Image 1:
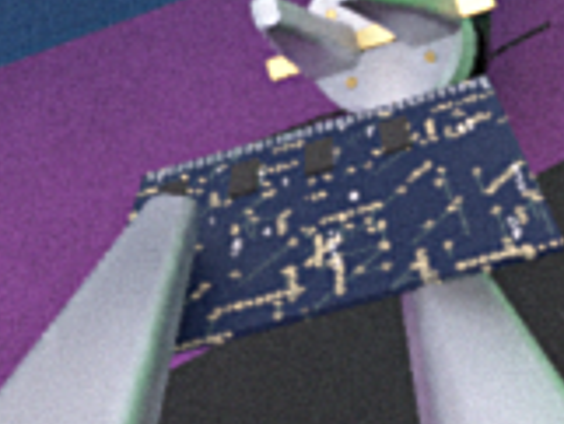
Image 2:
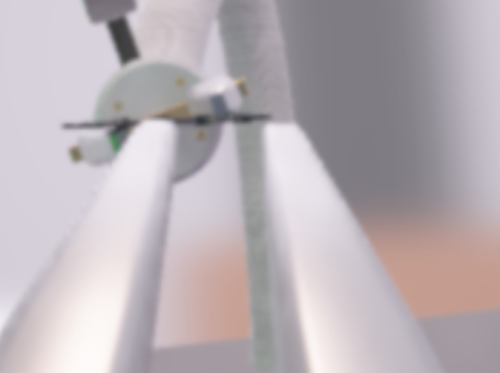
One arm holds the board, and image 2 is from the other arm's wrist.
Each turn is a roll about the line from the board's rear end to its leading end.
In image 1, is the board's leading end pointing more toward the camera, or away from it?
Away

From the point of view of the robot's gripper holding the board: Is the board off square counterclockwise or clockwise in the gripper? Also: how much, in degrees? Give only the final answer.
Counterclockwise, 19 degrees
